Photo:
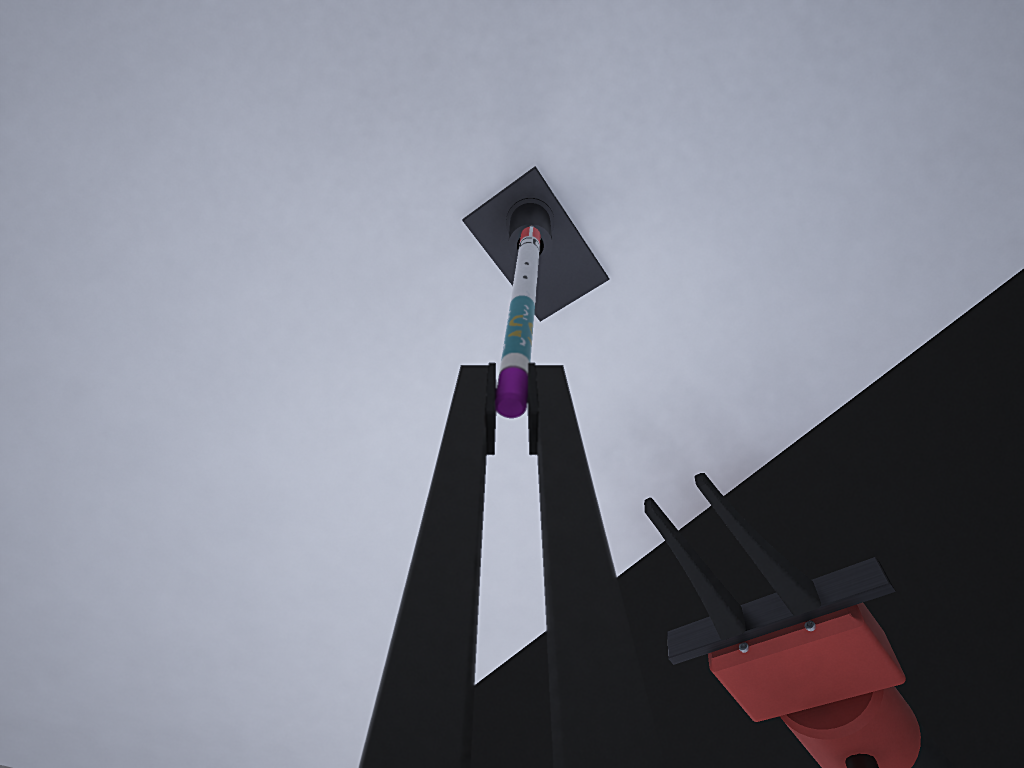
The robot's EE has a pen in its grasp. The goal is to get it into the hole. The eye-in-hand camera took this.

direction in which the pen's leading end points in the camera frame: [0.07, -0.58, 0.81]
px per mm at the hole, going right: 2.2
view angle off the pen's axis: 20°
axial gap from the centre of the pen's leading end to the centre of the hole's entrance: 1.1 mm
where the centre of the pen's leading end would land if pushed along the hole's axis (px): (531, 225)
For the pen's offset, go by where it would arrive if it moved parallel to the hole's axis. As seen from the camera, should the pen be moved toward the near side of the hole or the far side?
far
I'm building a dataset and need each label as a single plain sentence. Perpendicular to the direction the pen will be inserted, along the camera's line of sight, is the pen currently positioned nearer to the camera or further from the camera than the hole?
It is positioned nearer to the camera.
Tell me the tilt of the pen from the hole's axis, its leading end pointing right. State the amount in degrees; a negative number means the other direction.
3
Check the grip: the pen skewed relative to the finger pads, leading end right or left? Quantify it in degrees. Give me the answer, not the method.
right, 4°
